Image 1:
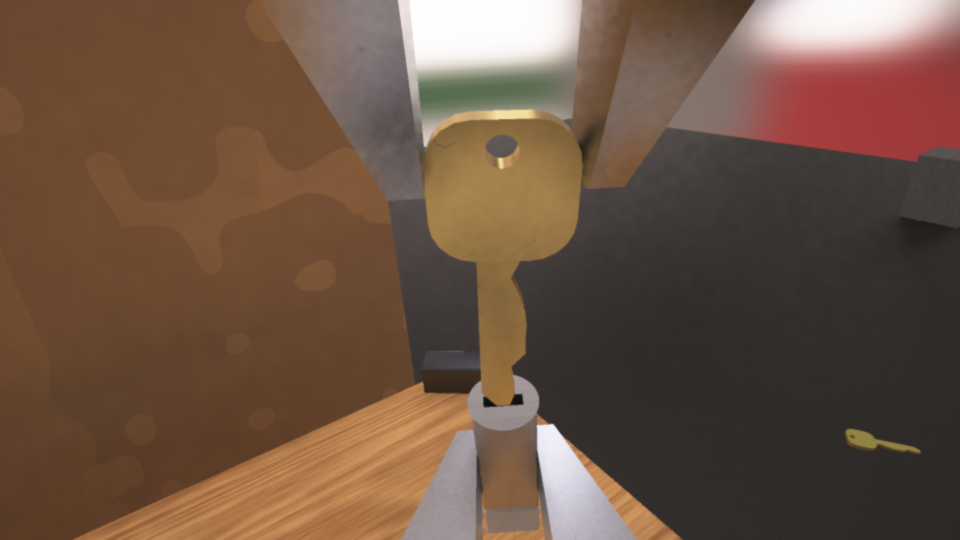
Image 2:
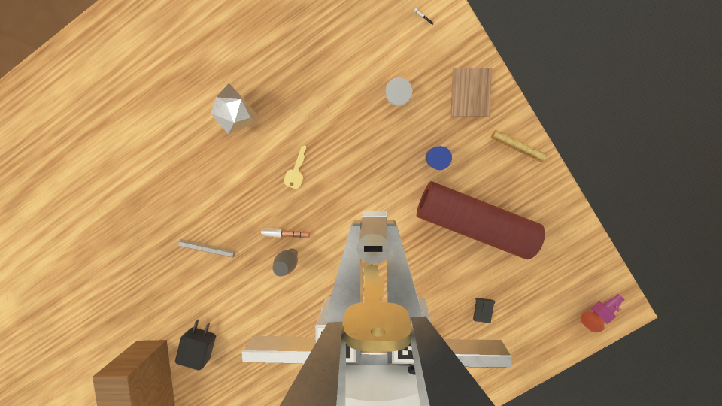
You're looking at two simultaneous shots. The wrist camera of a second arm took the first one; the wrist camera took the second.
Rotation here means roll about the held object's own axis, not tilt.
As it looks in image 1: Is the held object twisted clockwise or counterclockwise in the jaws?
Clockwise
